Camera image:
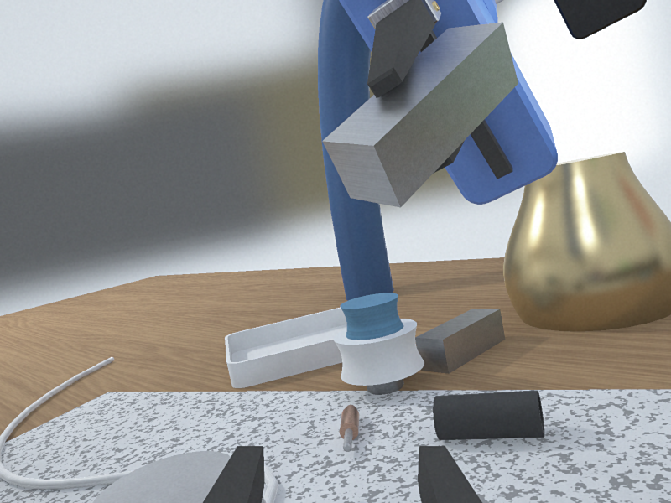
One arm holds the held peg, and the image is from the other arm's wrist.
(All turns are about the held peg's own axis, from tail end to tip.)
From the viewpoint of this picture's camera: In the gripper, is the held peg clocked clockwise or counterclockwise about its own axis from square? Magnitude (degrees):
Clockwise, 16.4 deg

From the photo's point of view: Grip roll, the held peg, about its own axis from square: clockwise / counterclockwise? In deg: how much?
Clockwise, 16.4 deg
